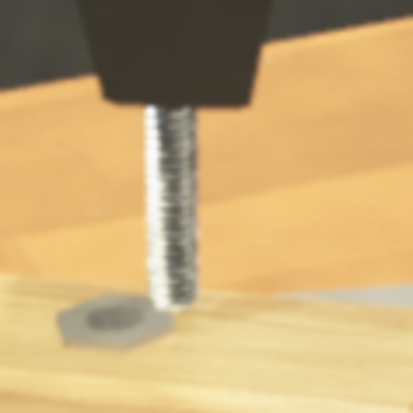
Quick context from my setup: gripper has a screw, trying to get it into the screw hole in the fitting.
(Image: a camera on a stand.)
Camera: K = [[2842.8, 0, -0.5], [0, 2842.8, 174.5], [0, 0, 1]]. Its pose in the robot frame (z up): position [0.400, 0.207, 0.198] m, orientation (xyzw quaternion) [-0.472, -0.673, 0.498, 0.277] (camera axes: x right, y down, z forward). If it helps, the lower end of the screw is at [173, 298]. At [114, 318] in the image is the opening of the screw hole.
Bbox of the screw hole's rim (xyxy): [83, 305, 146, 331]
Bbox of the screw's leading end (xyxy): [148, 285, 198, 312]
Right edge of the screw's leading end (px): [198, 298]
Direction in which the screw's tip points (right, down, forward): [0.04, 0.86, 0.51]
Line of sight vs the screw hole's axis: 66 degrees
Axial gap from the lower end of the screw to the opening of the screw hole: 2.5 mm
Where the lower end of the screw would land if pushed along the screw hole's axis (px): [175, 318]
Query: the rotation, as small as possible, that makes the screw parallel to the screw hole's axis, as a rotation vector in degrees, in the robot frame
[7, -8, 0]
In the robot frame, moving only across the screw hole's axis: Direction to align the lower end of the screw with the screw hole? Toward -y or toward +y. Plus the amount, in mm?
7.1 mm -y
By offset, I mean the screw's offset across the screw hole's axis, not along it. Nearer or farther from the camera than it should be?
nearer
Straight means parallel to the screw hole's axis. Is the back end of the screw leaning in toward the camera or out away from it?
toward
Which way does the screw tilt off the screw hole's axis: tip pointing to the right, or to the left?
Left
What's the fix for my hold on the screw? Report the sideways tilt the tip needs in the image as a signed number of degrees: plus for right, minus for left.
3°
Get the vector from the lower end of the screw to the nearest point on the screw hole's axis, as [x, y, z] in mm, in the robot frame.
[1.3, -7.1, 0.0]
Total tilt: 10 degrees
